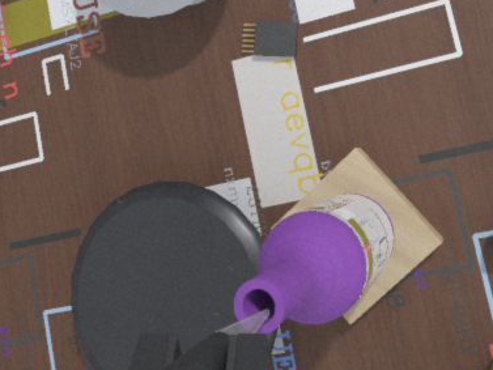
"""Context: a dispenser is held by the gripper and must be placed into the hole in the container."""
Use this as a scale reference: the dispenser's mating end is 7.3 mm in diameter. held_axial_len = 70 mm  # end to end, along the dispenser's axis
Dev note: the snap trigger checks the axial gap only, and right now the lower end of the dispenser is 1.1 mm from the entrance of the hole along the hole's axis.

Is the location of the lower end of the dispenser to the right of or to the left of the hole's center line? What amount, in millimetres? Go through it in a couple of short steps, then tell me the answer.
Tip at [266, 312], hole at [258, 306]
Gap along the axis ≈ 1.1 mm
Pushed straight in, it lands at [268, 311]
Its miss has a component of 9.5 px to the right
Scale that way ≈ 3.81 px/mm
Offset = 9.5 / 3.81 = 2.5 mm
=> right, 2.5 mm

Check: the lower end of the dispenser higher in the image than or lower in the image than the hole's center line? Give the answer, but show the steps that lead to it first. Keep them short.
Tip at [266, 312], hole at [258, 306]
Gap along the axis ≈ 1.1 mm
Pushed straight in, it lands at [268, 311]
Its miss has a component of 3.9 px toward the bottom of the picture
Scale that way ≈ 4.12 px/mm
Offset = 3.9 / 4.12 = 0.9 mm
=> lower

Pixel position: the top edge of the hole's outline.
[258, 288]

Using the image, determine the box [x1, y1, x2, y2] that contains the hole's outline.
[242, 288, 275, 324]

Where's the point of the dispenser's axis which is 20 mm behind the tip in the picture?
[235, 337]

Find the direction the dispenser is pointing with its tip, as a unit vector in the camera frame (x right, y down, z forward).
[0.27, 0.07, 0.96]
